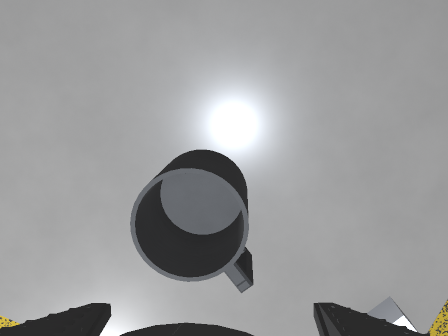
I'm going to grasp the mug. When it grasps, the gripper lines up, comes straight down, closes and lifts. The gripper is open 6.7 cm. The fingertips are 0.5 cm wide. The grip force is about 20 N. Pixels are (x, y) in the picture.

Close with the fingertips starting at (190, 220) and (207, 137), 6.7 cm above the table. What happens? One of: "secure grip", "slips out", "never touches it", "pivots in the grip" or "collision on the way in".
secure grip
